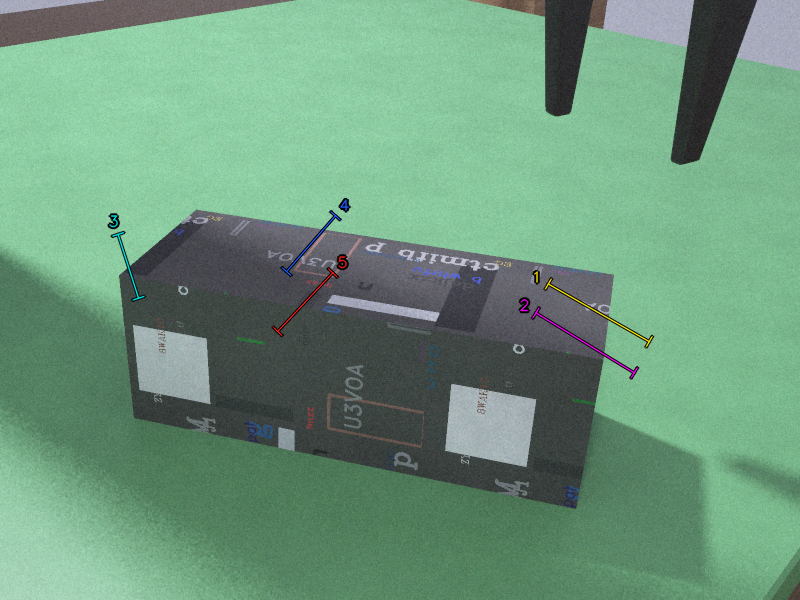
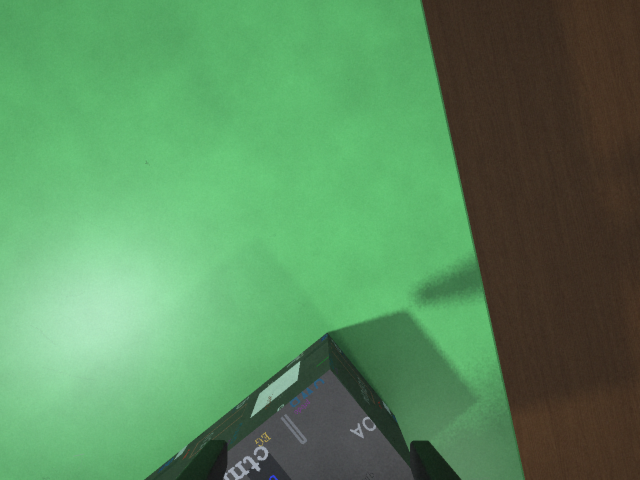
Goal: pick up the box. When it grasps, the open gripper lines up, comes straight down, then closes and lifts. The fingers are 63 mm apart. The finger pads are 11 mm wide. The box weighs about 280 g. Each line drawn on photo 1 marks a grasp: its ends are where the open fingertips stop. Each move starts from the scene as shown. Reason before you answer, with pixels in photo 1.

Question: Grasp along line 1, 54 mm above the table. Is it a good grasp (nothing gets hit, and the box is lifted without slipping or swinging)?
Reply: Open fingertips: [548, 284] and [649, 341]
Way in: clear.
The fingers overlap it by 20 mm from their tips.
They meet a corner or a slope.
That's too steep for friction to hold.
Answer: No

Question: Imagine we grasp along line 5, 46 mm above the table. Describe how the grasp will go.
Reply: Open fingertips: [277, 331] and [332, 272]
Way in: a finger hits the box at [268, 274].
Answer: A finger hits the box on the way in.
